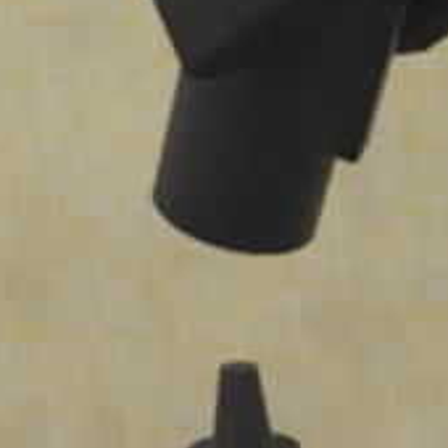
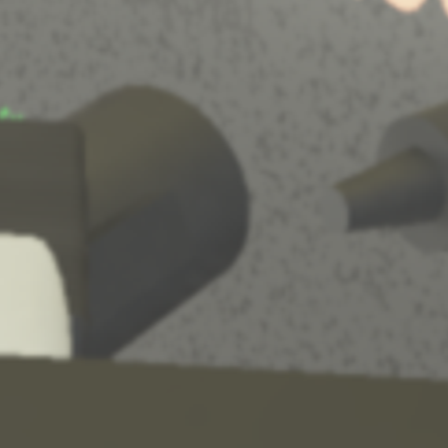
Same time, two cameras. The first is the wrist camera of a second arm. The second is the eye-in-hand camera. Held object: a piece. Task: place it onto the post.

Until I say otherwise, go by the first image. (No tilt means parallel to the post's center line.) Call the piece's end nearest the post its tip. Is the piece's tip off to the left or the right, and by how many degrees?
The left, 15.0°
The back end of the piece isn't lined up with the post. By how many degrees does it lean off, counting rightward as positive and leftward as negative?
+15.0°
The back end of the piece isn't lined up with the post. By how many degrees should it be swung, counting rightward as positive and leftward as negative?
-15.0°
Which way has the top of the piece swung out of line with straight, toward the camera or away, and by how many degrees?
Toward the camera, 16.1°
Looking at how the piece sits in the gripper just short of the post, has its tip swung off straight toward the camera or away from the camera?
Its tip has swung 16.1° away from the camera.
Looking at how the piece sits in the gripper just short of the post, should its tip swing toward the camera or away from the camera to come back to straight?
Its tip should swing 16.1° toward the camera.
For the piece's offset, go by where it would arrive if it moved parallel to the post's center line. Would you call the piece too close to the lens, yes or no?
No
